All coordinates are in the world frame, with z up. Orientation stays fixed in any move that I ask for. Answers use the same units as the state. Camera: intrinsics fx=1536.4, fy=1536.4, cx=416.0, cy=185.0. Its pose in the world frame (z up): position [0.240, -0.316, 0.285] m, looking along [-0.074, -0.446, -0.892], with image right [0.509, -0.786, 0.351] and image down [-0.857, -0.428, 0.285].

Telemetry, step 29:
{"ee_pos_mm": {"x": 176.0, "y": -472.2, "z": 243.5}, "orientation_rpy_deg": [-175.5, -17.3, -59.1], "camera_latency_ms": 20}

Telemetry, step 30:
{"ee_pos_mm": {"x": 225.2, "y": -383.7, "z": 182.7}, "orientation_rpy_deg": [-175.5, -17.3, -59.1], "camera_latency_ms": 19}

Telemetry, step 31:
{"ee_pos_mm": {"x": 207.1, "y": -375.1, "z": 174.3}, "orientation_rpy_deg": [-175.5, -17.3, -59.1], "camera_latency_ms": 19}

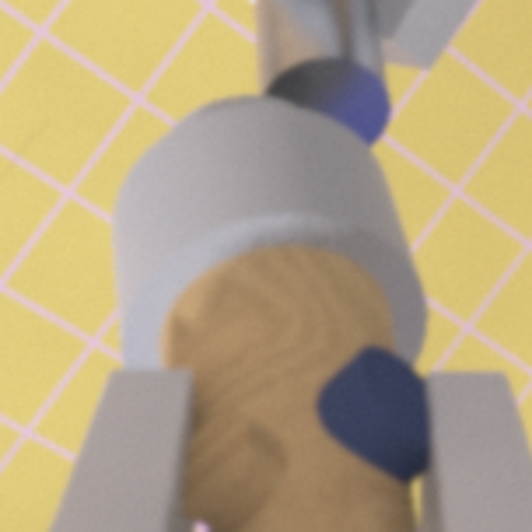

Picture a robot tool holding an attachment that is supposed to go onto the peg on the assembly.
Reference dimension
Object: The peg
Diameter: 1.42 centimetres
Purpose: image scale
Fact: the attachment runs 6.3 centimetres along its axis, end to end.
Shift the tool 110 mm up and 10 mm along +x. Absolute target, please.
{"x": 217.1, "y": -375.1, "z": 284.3}
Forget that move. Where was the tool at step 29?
{"x": 176.0, "y": -472.2, "z": 243.5}
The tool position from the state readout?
{"x": 207.1, "y": -375.1, "z": 174.3}
